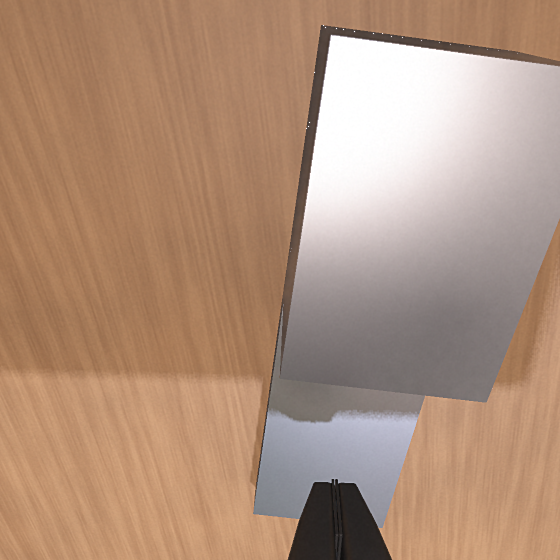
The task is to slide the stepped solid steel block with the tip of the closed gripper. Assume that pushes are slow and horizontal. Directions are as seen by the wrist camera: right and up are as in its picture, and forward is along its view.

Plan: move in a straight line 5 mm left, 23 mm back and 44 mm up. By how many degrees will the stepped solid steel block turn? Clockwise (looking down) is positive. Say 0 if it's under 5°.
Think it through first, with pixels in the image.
The push goes from [333, 498] to [321, 322].
In the image, it goes mostly up.
The center of mass is at [381, 275]. Projected to the push's height, it's at [394, 320].
The push's line passes left of the center of mass.
Pushing up, left of the center of mass, turns it clockwise.
Answer: 7

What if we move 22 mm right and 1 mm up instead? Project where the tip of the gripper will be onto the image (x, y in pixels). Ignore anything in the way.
[424, 494]

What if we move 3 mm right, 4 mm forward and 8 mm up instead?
[343, 458]

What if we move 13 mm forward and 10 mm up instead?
[328, 441]
